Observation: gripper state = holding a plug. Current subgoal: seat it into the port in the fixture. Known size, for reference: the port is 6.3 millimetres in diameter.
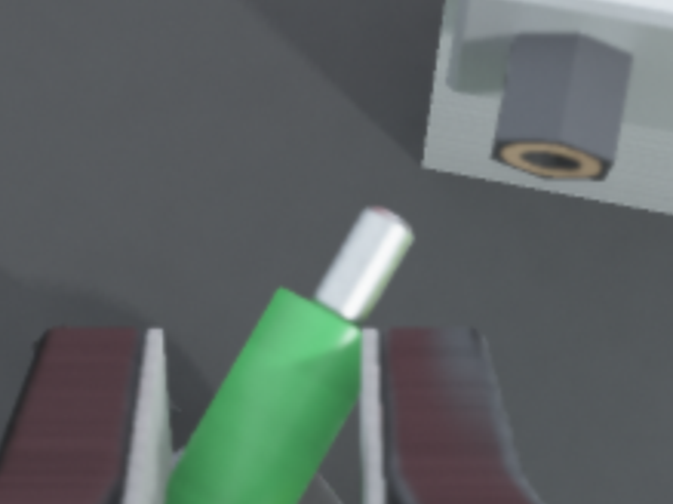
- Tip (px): x=392, y=216
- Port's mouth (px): x=550, y=160
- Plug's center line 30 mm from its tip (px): x=228, y=497
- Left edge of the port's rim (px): x=519, y=155
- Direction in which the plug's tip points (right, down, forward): [0.50, -0.86, 0.05]
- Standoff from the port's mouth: 10.4 mm
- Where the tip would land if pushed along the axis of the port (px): x=413, y=110

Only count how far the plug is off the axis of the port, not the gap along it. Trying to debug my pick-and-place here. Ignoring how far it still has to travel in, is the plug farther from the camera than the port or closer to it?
Closer

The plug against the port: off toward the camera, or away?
toward the camera

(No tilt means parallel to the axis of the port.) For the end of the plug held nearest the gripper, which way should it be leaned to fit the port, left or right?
right

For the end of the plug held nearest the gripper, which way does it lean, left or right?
left

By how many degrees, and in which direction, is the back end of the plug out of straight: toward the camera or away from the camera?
6°, away from the camera

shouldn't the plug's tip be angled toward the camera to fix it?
no
